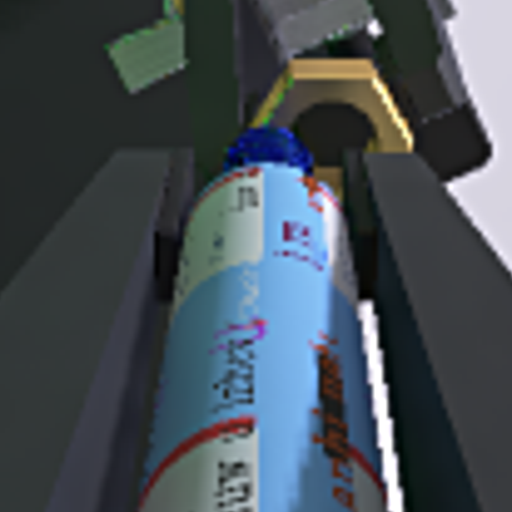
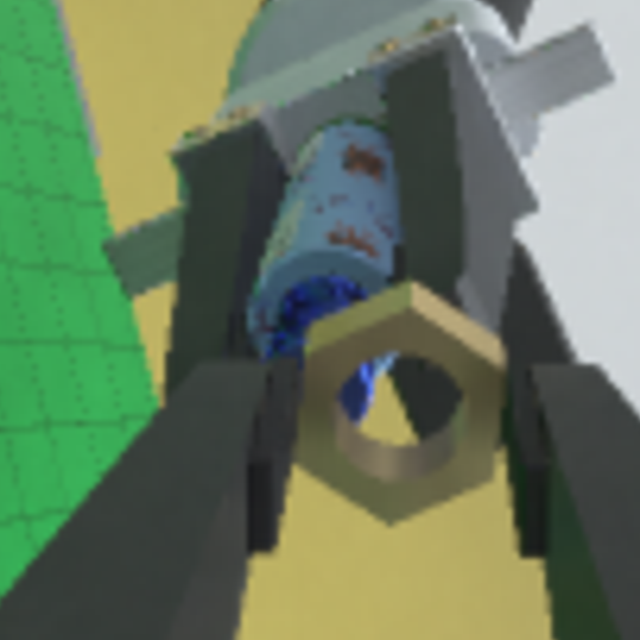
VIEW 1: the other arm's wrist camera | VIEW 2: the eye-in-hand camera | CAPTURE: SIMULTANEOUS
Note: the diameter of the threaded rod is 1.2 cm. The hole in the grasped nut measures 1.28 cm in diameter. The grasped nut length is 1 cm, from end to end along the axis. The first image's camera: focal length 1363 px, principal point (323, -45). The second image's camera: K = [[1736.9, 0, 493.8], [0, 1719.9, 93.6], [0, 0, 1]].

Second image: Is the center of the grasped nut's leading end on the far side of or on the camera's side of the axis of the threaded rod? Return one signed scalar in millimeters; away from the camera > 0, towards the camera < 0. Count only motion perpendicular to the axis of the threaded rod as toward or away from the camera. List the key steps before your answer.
Leading end at (400, 384), threaded rod at (314, 393)
Gap along the axis ≈ 2.6 mm
Pushed straight on, it lands at (400, 376)
Its miss has a component of 24.2 px towards the camera
Scale that way ≈ 9.3 px/mm
Offset = 24.2 / 9.3 = 2.6 mm
Answer: -2.6
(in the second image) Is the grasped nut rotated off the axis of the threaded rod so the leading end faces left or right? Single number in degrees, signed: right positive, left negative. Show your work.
Leading end at (400, 384)
10 mm back along its center line: (400, 417)
If it were straight, that would be at (400, 417)
The difference has a component of 0.2 px left
At about 10.48 px/mm, that's 0.2 / 10.48 = 0.0 mm
Its back end leans asin(0.0 / 10) = 0° that way
Answer: 0
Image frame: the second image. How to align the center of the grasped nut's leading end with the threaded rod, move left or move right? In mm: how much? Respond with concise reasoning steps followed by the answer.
Leading end at (400, 384), threaded rod at (314, 393)
Gap along the axis ≈ 2.6 mm
Pushed straight on, it lands at (400, 376)
Its miss has a component of 84.4 px right
Scale that way ≈ 9.77 px/mm
Offset = 84.4 / 9.77 = 8.6 mm
Answer: Left, 8.6 mm
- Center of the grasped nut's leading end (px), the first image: (332, 146)
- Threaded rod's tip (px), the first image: (267, 166)
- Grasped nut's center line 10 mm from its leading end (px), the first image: (329, 125)
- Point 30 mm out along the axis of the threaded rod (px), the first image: (267, 106)
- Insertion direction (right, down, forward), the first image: [0.04, 0.16, -0.99]
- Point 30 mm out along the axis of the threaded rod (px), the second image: (295, 506)
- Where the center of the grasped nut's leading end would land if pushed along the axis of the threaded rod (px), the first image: (333, 151)
